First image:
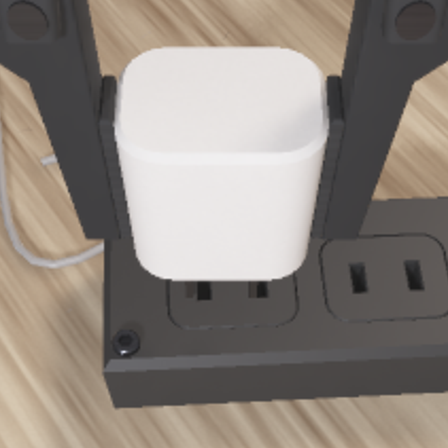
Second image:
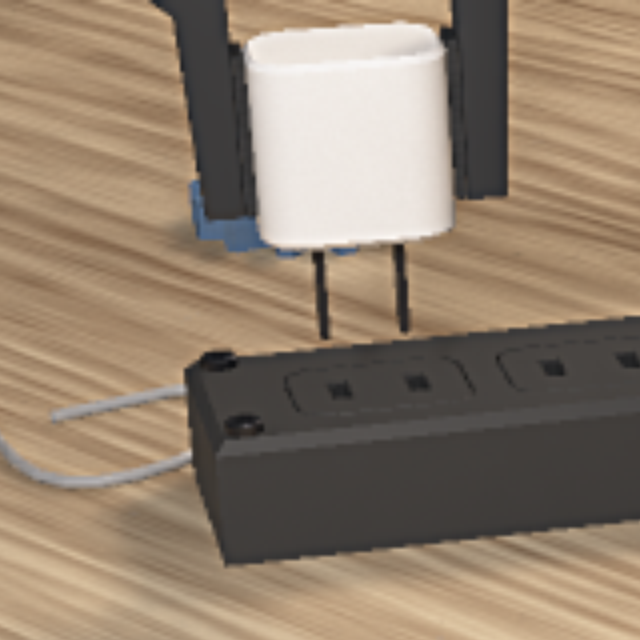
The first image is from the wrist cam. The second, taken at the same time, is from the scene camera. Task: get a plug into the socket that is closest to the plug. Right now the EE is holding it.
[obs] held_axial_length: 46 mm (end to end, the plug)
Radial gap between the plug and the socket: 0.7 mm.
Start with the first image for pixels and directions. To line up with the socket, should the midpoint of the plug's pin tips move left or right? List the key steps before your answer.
Lower end at (221, 286), socket at (231, 283)
Gap along the axis ≈ 12.5 mm
Pushed straight in, it lands at (221, 319)
Its miss has a component of 9.7 px left
Scale that way ≈ 4.46 px/mm
Offset = 9.7 / 4.46 = 2.2 mm
Final answer: Right

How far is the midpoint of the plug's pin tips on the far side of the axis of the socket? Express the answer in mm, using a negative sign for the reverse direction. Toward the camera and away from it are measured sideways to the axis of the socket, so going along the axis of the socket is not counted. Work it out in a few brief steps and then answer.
The first image: lower end at (221, 286), socket at (231, 283)
The second image: lower end at (364, 331), socket at (378, 386)
Let g be the gap along the axis, d the offset away from the first image's camera, and s the offset to the right in the first image
s ≈ -2.2 mm
In the first image it looks -0.6 mm out along the axis: 0.58 g + 0.81 d + 0.01 s = -0.6
In the second image it looks 8.7 mm out along the axis: 0.95 g + 0.32 d + 0.02 s = 8.7
Solving: g = 12.4 mm, d = -9.6 mm
Final answer: -9.6
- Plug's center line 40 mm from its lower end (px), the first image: (221, 129)
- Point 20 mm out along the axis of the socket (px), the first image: (232, 223)
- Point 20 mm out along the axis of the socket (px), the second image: (369, 265)
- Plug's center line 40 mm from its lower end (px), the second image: (345, 80)
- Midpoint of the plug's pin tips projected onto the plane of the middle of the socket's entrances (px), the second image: (370, 406)
